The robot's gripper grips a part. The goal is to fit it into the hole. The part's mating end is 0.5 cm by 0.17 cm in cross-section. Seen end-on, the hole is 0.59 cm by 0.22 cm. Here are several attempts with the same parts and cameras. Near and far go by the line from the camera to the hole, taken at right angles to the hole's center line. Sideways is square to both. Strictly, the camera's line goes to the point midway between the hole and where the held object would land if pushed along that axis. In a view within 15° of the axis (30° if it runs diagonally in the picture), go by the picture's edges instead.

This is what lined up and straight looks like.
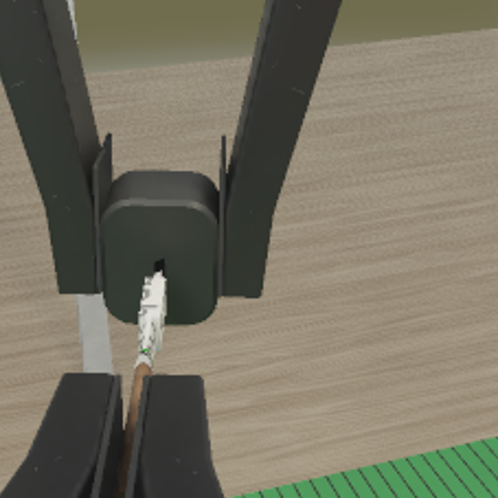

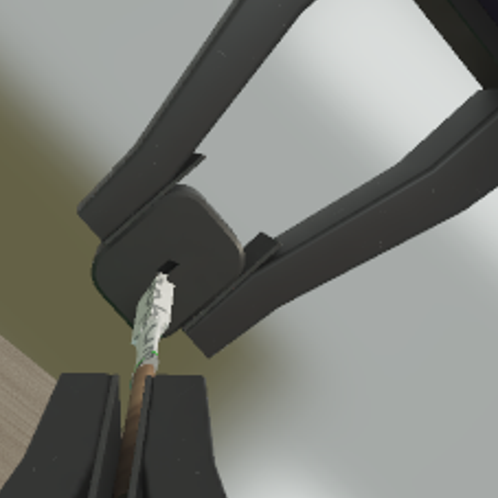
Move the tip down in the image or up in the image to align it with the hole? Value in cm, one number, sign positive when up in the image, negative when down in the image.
0.04
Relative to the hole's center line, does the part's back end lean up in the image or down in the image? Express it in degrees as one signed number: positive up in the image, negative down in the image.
-18.7
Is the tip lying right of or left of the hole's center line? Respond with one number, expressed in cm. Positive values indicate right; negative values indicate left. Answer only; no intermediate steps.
-0.19
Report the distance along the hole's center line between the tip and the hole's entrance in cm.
Hard to tell from nearly end-on: about 0.00 to 2.30 cm. A look from the side would help.

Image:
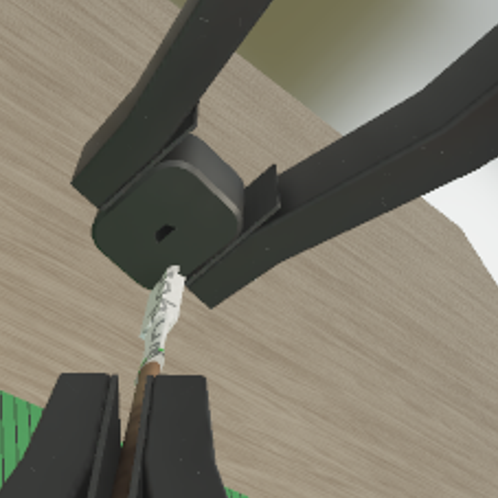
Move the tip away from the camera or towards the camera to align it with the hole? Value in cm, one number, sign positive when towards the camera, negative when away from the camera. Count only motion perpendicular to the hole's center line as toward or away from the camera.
0.04
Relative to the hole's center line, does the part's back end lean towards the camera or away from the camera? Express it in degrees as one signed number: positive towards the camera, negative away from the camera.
0.0
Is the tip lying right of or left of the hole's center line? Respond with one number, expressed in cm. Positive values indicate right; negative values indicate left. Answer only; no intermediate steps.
0.32
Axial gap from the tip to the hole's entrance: 1.46 cm

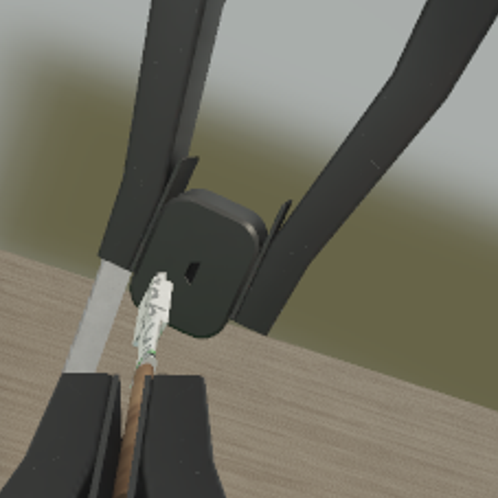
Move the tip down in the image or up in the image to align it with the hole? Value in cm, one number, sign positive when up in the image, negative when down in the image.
-0.26
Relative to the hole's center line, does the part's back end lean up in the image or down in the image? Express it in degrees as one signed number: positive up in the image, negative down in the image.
-18.4
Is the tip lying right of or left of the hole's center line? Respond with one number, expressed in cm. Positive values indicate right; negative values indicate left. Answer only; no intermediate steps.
-0.26
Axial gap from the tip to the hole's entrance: 2.25 cm

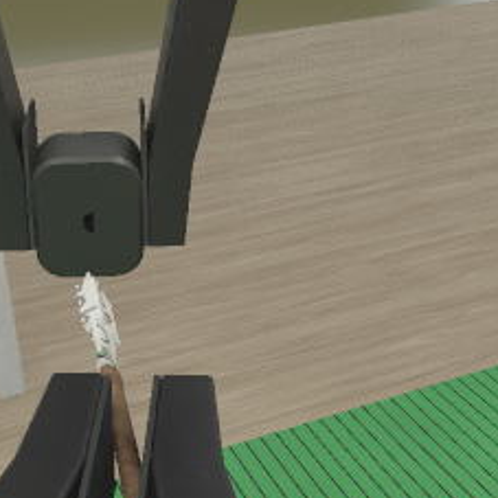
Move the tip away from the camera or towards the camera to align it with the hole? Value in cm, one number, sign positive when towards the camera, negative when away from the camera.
0.12
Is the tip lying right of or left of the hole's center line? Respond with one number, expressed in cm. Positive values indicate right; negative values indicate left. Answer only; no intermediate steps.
0.10
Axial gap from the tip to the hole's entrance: 2.42 cm

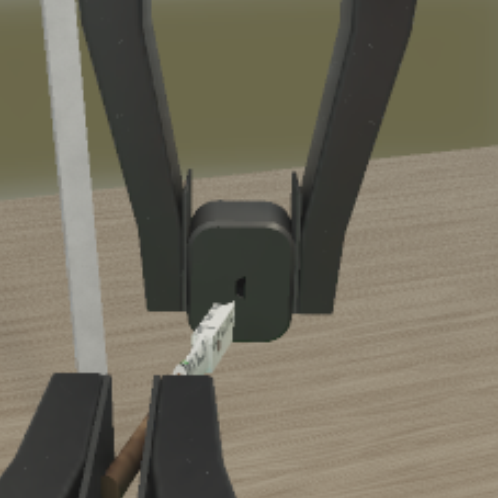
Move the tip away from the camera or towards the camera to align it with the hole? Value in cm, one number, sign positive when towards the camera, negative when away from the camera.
-0.48
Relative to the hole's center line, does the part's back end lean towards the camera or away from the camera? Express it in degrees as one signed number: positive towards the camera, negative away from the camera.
0.1
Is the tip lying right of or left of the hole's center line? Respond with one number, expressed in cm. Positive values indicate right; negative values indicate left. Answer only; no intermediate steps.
-0.20
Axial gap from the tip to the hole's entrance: 2.30 cm

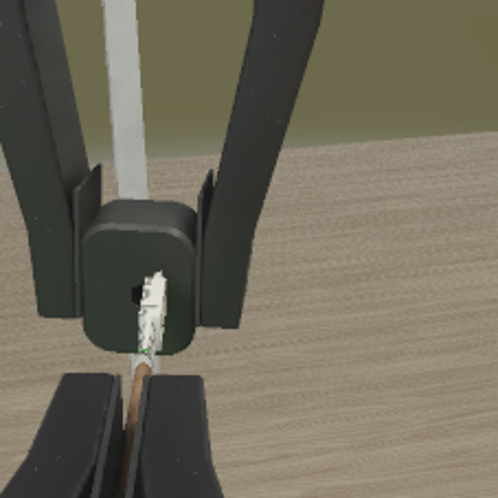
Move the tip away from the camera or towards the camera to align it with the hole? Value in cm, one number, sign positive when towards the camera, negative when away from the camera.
-0.68
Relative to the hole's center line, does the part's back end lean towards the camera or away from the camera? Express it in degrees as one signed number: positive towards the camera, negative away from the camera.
-3.3
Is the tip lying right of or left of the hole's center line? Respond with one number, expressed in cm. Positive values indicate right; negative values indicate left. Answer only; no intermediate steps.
0.29
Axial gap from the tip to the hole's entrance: 0.26 cm

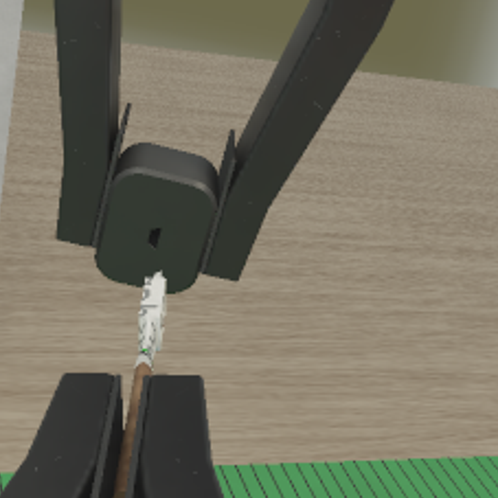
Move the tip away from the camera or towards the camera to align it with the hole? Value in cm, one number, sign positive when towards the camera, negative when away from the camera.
-0.27
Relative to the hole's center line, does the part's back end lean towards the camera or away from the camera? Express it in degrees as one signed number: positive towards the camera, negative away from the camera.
0.0
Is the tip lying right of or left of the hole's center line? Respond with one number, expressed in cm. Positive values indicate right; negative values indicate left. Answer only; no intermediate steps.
0.24
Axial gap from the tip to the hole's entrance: 2.36 cm
